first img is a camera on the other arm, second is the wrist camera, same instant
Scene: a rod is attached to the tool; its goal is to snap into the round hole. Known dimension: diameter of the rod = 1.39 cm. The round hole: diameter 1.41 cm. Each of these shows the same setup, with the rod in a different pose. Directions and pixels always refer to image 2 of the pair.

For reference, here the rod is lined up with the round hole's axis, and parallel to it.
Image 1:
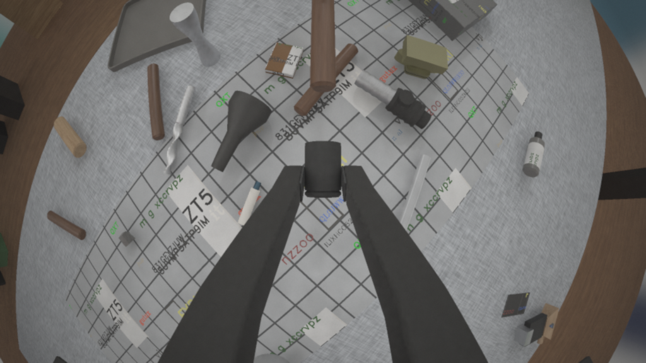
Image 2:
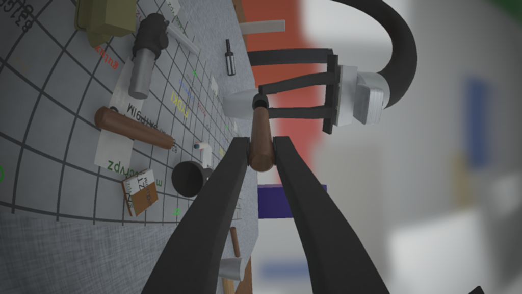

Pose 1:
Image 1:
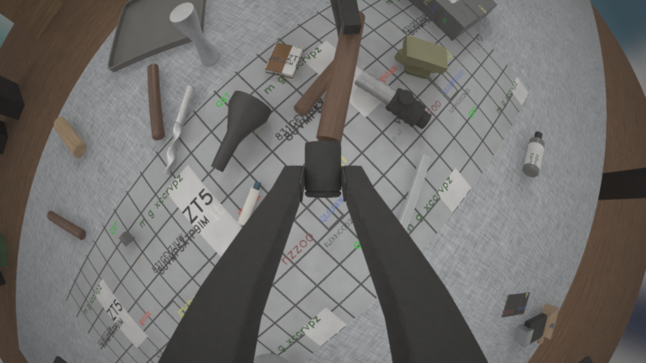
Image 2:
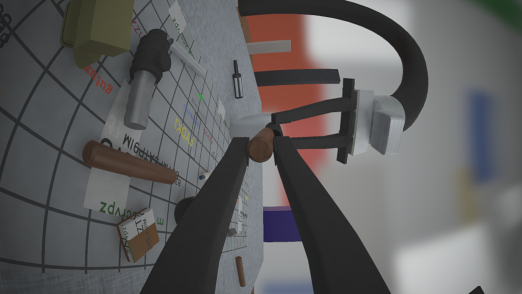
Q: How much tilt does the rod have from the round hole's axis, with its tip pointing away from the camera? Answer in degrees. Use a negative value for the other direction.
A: +12

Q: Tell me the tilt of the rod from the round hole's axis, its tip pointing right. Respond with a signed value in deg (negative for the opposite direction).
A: +2

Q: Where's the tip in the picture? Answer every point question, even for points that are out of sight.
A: x=266, y=134

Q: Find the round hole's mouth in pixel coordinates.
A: x=274, y=136

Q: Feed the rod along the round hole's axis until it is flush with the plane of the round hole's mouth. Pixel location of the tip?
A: x=266, y=134

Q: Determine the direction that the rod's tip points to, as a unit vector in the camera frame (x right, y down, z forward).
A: [0.07, -0.15, 0.99]
